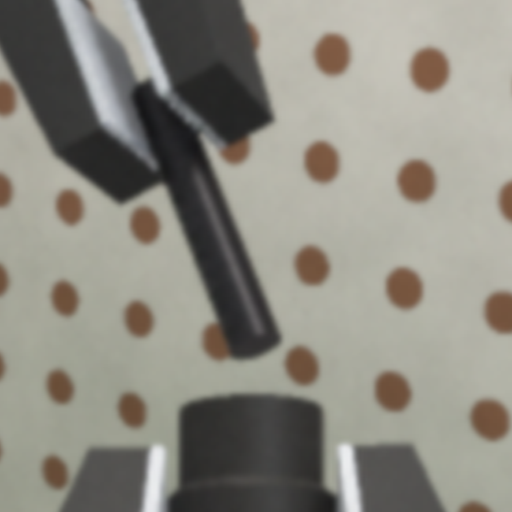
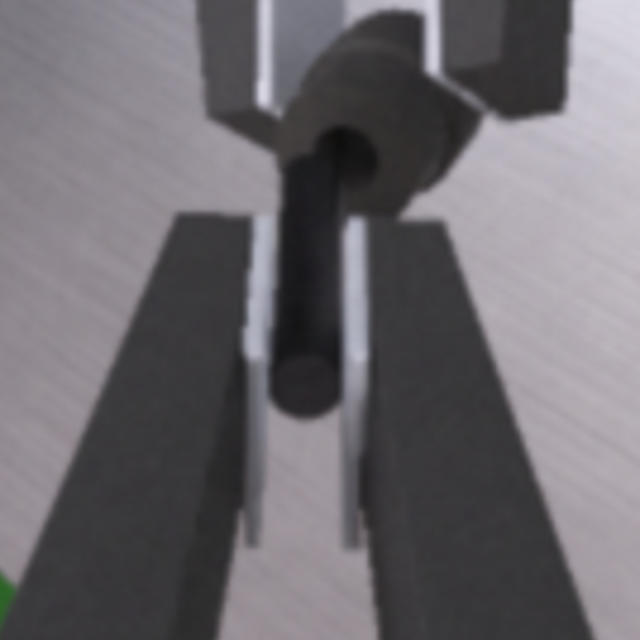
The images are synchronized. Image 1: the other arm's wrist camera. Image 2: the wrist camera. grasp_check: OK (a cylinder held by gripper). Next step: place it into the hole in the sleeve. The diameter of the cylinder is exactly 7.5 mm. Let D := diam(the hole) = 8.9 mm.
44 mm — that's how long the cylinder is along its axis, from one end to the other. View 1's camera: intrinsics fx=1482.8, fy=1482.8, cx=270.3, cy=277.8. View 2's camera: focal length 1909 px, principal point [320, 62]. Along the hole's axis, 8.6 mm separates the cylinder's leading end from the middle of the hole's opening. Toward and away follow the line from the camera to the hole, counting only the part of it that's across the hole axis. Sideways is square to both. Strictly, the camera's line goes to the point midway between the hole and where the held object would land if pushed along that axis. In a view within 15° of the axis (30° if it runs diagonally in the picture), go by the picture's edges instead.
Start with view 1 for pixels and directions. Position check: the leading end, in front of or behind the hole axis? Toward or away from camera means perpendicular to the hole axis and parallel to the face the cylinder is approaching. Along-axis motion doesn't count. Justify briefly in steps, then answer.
View 1: leading end at [256, 346], hole at [251, 410]
View 2: leading end at [311, 181], hole at [345, 158]
Let g be the gap along the axis, d the offset away from view 1's camera, and s the offset to the right in view 1
s ≈ 0.8 mm
In view 1 it looks 8.6 mm out along the axis: 0.97 g - 0.23 d = 8.6
In view 2 it looks -1.3 mm across the axis (right is positive): 0.82 d - 0.57 s = -1.3
Solving: g = 8.6 mm, d = -1.0 mm
Final answer: in front
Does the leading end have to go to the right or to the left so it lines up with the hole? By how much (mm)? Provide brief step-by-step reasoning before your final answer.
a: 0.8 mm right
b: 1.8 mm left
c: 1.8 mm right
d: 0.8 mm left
Leading end at [256, 346], hole at [251, 410]
Gap along the axis ≈ 8.6 mm
Pushed straight in, it lands at [257, 409]
Its miss has a component of 5.9 px to the right
Scale that way ≈ 7.49 px/mm
Offset = 5.9 / 7.49 = 0.8 mm
Final answer: d
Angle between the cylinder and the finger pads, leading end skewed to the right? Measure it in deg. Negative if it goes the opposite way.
0
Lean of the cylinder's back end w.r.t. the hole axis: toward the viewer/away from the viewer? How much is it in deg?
away, 8°
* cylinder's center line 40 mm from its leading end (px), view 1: [163, 111]
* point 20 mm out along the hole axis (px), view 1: [250, 269]
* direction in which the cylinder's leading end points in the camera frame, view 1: [0.35, 0.84, -0.42]
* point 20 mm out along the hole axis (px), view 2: [283, 230]
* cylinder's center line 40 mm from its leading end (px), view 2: [306, 366]
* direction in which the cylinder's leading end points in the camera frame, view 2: [0.01, -0.40, 0.92]
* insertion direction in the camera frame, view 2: [0.37, -0.36, 0.86]
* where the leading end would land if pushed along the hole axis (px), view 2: [337, 151]
